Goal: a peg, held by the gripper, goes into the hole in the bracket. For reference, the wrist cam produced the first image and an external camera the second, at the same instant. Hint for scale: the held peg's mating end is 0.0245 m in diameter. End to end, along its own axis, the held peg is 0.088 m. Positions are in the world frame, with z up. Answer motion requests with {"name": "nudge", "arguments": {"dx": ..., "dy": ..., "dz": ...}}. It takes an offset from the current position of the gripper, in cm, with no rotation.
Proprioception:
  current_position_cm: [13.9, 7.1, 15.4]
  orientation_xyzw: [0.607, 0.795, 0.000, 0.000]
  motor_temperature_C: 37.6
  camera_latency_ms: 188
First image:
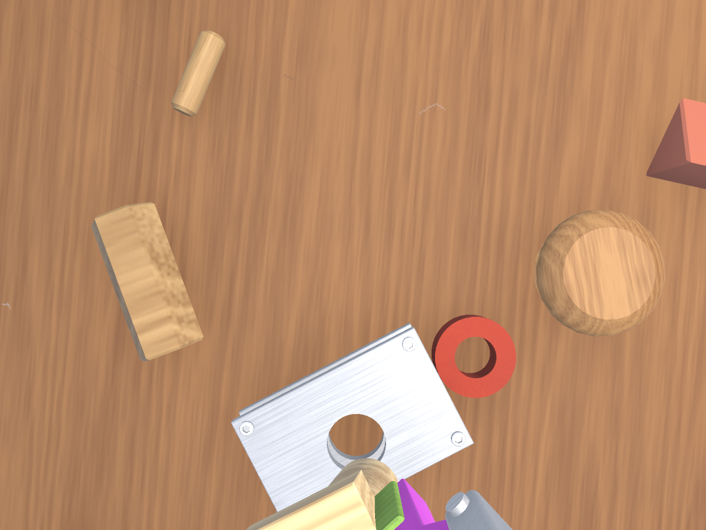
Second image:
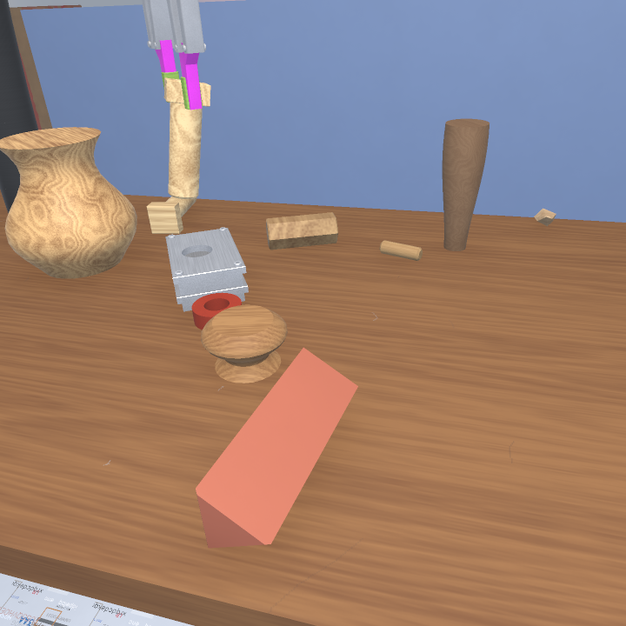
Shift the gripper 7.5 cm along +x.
{"name": "nudge", "arguments": {"dx": 7.5, "dy": 0.0, "dz": 0.0}}
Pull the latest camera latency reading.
188 ms
